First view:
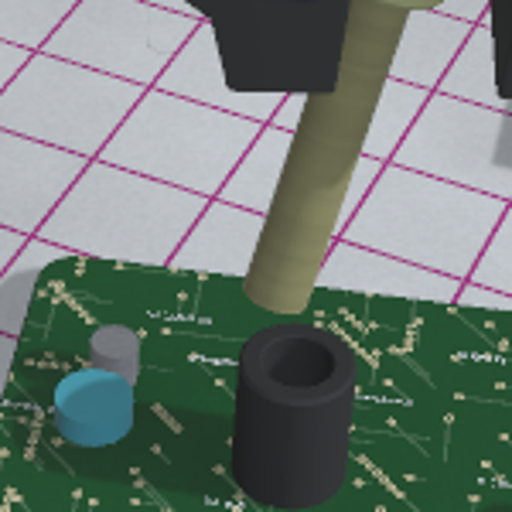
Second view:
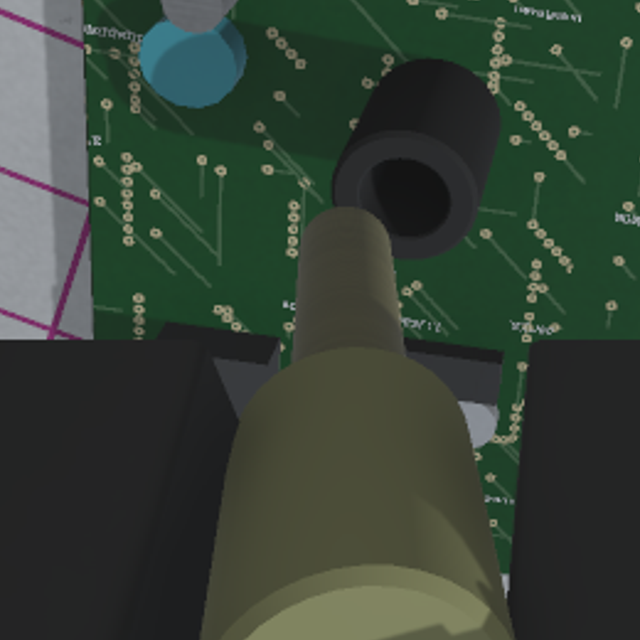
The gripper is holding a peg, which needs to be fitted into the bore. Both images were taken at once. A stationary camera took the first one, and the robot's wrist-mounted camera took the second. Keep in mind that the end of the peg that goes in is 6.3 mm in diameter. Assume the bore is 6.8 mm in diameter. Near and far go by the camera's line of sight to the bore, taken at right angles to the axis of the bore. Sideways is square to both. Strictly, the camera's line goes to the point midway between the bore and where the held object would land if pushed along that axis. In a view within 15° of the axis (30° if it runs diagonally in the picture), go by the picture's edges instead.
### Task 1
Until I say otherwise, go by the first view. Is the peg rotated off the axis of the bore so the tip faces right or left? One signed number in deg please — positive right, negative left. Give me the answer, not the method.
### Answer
-13

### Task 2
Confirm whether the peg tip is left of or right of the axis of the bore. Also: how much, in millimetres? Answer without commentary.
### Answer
left, 2.7 mm

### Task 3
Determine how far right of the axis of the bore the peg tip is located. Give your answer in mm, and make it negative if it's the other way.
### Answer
-2.7

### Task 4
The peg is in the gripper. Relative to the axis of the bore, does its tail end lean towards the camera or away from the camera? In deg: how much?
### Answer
away, 14°
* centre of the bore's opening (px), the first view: (297, 360)
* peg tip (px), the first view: (274, 295)
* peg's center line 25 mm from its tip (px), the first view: (355, 60)
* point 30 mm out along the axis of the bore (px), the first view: (319, 113)
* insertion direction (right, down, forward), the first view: [-0.05, 0.81, 0.58]
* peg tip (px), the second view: (345, 249)
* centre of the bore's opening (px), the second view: (403, 199)
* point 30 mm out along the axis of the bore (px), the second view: (306, 450)
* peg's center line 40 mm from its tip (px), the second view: (354, 524)
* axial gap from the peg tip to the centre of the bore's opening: 8.0 mm
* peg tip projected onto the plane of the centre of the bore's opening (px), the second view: (368, 195)
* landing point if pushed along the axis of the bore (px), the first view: (269, 358)

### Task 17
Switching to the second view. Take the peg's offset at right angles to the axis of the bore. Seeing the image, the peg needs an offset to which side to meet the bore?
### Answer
The right

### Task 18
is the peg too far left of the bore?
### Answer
yes
